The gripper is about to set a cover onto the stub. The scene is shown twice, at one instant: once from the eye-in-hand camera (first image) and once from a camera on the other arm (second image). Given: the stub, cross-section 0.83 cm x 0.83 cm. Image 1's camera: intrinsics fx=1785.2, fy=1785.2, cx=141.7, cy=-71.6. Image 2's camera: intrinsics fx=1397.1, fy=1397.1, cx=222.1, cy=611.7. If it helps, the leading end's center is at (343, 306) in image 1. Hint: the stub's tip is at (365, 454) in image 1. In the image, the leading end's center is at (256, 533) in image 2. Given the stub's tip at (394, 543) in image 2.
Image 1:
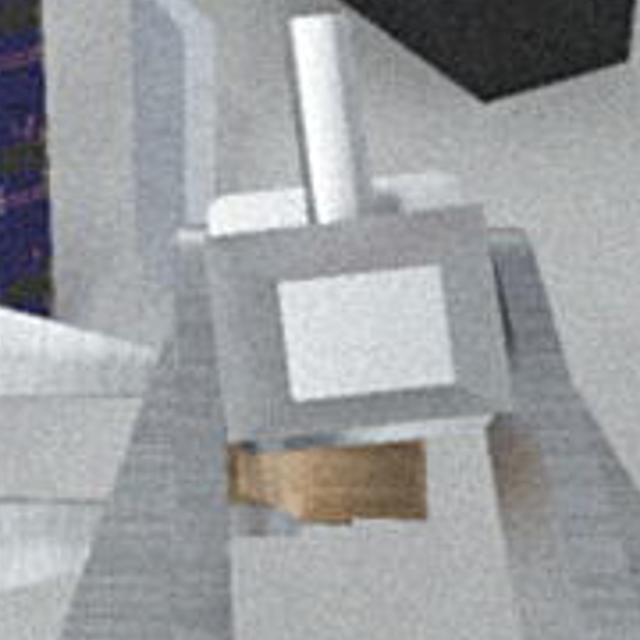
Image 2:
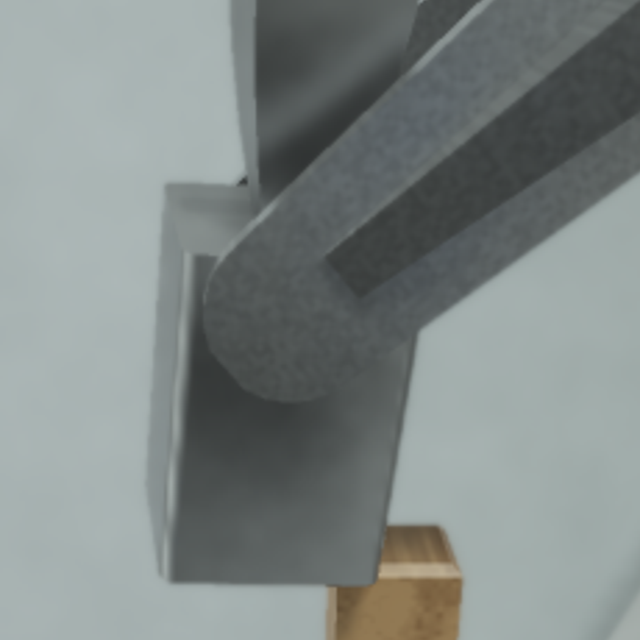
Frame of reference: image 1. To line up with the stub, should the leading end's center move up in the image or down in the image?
down
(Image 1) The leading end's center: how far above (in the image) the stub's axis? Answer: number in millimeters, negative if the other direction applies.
9.6
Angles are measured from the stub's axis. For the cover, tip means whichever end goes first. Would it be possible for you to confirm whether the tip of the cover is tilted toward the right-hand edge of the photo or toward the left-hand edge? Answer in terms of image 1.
It is tilted toward the right-hand edge.
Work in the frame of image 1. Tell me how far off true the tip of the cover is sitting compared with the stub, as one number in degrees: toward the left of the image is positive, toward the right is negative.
-6.3°
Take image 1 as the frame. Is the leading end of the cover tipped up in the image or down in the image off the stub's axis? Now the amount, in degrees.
4.8° up
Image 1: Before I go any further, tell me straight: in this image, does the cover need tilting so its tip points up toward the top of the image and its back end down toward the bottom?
No
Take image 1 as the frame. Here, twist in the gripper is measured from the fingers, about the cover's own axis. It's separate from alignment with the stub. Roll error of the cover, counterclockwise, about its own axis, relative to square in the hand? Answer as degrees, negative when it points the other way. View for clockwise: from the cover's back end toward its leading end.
7.1
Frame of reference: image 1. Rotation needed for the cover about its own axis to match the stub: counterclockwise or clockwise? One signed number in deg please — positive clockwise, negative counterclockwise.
6.9
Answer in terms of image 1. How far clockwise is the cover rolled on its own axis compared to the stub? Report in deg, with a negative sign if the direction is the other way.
-6.9
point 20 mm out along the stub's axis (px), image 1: (412, 457)
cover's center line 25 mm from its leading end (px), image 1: (349, 313)
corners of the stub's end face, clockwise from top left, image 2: (340, 523), (437, 523), (451, 563), (348, 563)
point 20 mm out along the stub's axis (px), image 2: (411, 248)
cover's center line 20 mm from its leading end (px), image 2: (288, 240)
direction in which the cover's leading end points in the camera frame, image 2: [-0.08, 0.84, 0.53]
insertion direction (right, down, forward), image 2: [0.00, 0.90, 0.44]
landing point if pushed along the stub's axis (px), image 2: (255, 551)
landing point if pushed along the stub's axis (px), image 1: (340, 307)
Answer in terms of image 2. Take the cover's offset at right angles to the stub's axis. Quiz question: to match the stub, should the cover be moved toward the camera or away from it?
Away from it
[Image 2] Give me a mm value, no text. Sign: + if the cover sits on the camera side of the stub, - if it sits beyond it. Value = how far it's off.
2.2
